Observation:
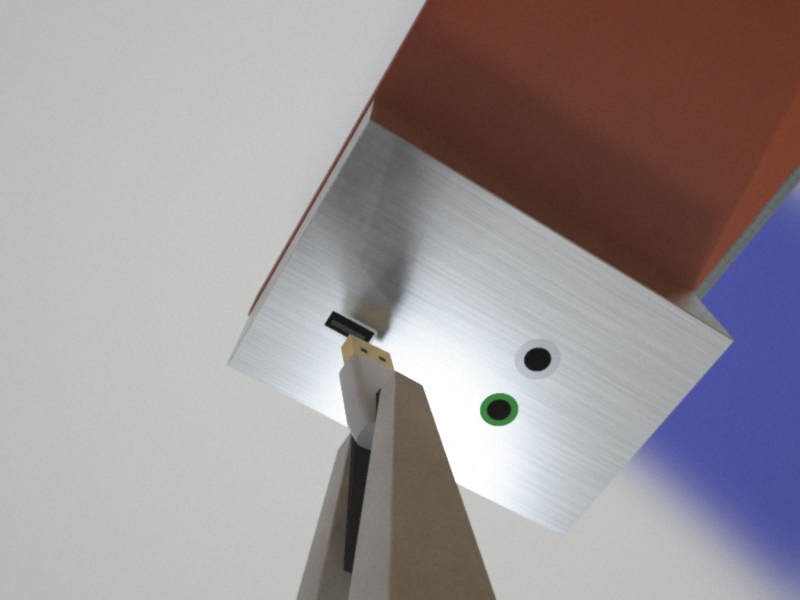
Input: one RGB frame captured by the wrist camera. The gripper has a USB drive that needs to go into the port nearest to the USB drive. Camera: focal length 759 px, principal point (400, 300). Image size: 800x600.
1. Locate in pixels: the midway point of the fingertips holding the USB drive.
(379, 413)
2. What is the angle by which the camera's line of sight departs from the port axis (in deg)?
26
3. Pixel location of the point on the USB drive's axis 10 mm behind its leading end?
(370, 371)
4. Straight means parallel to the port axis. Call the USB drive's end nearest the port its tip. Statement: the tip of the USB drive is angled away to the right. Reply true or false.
false
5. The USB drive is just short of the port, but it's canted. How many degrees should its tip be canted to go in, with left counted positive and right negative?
-10°
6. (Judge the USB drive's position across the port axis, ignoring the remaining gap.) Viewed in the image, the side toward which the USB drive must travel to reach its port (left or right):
Left
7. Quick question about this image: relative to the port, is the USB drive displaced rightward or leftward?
It's displaced rightward.
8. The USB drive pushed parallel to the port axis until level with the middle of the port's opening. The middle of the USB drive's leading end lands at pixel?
(366, 339)
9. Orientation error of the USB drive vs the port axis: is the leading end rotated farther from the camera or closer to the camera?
Closer
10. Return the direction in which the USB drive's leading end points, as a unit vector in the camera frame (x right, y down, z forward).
[-0.16, -0.45, 0.88]
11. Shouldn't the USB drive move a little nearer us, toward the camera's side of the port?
Yes
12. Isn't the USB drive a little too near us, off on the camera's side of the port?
No
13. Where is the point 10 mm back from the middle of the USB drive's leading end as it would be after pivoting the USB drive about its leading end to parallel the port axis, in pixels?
(363, 369)
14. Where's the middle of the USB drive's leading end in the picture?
(365, 350)
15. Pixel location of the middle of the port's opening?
(349, 329)
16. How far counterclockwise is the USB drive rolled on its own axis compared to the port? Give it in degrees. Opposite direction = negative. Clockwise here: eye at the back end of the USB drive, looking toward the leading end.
-1
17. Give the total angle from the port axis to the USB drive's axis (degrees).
10
